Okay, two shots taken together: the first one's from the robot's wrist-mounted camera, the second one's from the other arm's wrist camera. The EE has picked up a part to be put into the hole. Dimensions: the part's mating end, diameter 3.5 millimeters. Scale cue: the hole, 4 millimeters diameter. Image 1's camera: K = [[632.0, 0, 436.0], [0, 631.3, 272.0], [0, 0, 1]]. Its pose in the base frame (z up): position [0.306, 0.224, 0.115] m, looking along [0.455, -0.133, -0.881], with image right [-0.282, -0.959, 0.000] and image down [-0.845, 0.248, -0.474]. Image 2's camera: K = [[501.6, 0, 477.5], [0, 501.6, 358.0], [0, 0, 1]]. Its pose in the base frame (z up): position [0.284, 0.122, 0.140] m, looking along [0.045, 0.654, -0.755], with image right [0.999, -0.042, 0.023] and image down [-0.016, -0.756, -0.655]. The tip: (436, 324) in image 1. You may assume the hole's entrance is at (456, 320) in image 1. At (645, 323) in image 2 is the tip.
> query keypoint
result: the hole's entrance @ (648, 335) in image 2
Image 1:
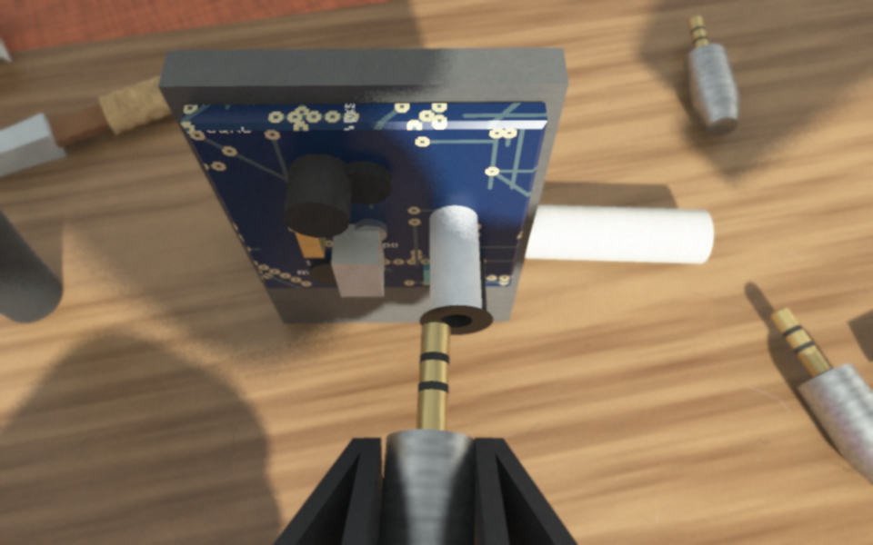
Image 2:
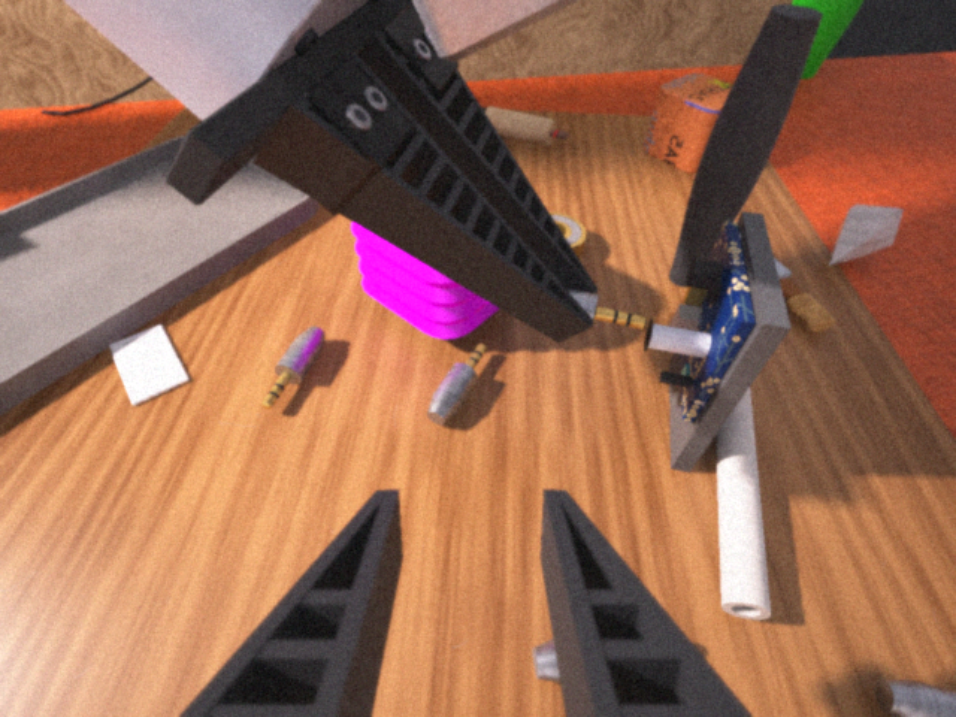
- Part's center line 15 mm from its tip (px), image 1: (430, 449)
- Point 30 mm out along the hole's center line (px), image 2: (537, 315)
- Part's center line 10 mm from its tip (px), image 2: (608, 315)
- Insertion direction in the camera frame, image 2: [0.97, 0.19, -0.13]
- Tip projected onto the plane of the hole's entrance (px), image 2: (650, 324)
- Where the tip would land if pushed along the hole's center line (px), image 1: (436, 315)

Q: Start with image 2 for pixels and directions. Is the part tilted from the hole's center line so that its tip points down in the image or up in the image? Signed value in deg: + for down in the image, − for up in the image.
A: 2

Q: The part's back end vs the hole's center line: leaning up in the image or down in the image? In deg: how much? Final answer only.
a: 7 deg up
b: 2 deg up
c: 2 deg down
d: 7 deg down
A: b

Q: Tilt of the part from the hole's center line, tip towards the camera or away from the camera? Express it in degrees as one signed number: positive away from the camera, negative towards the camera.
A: -2

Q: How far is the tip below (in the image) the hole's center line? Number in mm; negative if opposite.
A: -3.0

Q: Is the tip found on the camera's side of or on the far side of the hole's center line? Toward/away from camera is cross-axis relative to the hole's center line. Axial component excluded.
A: Far side

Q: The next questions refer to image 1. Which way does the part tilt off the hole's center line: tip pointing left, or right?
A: Right

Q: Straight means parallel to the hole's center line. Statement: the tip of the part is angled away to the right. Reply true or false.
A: true
